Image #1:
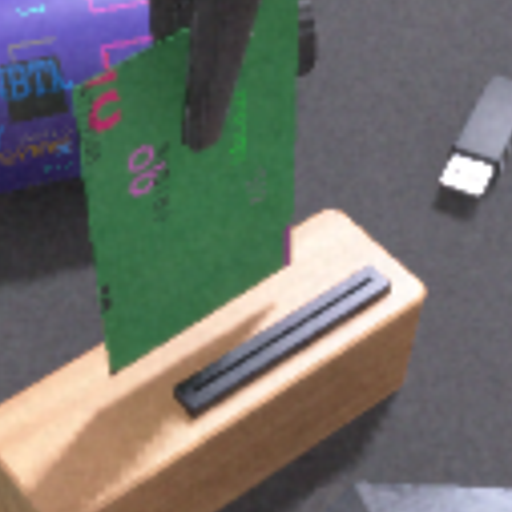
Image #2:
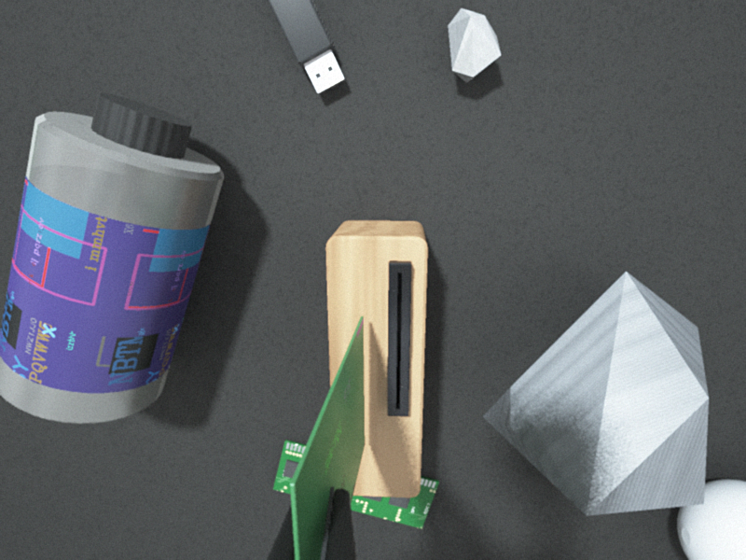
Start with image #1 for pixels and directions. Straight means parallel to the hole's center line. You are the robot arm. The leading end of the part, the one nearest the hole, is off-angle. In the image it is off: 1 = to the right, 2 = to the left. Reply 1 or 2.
1
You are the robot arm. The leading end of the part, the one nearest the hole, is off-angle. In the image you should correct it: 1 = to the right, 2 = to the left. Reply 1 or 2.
2
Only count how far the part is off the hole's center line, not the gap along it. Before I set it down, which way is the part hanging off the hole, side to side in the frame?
Left
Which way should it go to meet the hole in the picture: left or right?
Right
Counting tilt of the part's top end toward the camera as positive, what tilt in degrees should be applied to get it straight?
2°
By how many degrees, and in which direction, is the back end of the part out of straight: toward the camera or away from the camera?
2°, away from the camera
